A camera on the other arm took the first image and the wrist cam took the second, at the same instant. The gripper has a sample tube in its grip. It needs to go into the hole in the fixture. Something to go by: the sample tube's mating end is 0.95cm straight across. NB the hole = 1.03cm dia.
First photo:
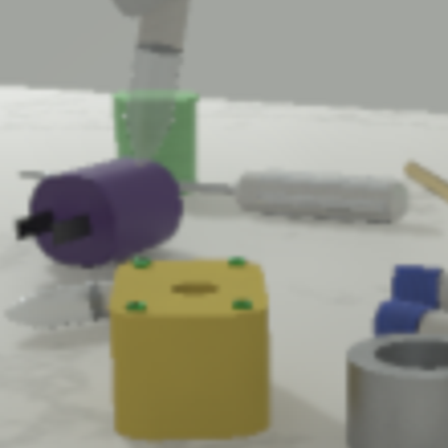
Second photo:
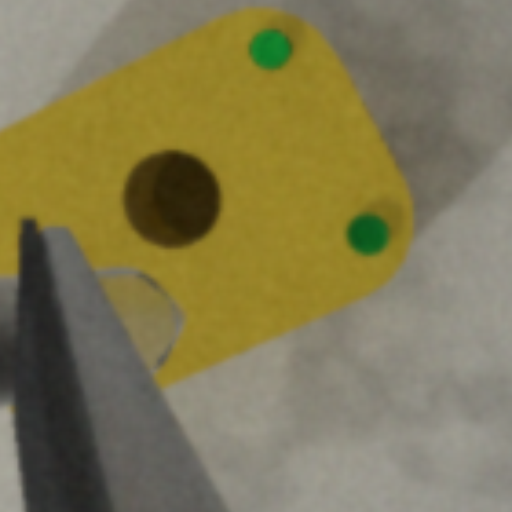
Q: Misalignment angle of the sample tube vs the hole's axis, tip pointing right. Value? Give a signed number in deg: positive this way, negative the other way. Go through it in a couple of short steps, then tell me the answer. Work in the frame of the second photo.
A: Tip at (173, 317)
20 mm back along its center line: (49, 334)
If it were straight, that would be at (136, 344)
The difference has a component of 90.0 px left
At about 12.94 px/mm, that's 90.0 / 12.94 = 7.0 mm
Its back end leans asin(7.0 / 20) = 20° that way, so its tip points right
Answer: 20
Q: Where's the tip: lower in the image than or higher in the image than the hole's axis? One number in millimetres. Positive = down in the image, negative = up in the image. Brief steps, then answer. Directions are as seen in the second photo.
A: Tip at (173, 317), hole at (171, 199)
Gap along the axis ≈ 25.9 mm
Pushed straight in, it lands at (208, 292)
Its miss has a component of 92.0 px down in the image
Scale that way ≈ 9.68 px/mm
Offset = 92.0 / 9.68 = 9.5 mm
Answer: 9.5
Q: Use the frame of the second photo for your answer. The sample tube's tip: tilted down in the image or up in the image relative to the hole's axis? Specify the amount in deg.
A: 1° down
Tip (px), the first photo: (141, 164)
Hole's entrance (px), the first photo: (195, 288)
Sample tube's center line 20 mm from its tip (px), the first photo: (156, 66)
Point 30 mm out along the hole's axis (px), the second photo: (122, 209)
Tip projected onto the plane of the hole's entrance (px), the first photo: (146, 288)
